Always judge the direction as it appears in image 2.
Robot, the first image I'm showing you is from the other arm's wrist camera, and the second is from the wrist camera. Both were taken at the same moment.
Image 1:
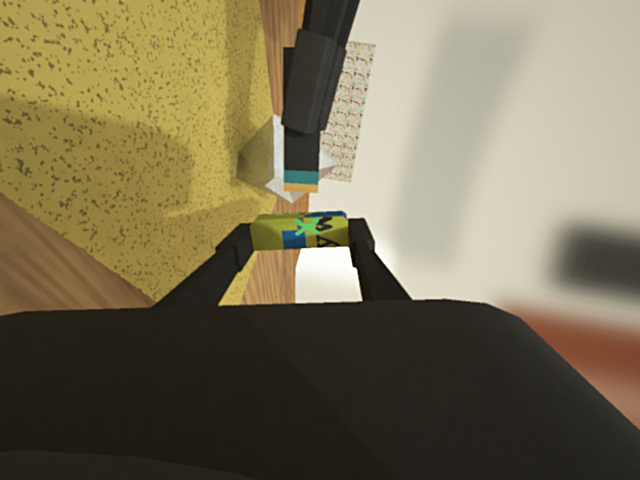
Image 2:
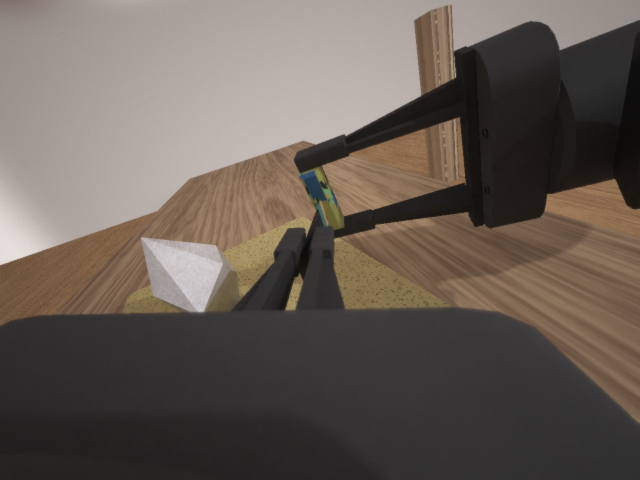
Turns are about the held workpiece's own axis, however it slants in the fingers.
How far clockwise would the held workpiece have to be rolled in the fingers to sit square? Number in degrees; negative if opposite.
+12
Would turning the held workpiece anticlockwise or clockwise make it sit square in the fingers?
clockwise
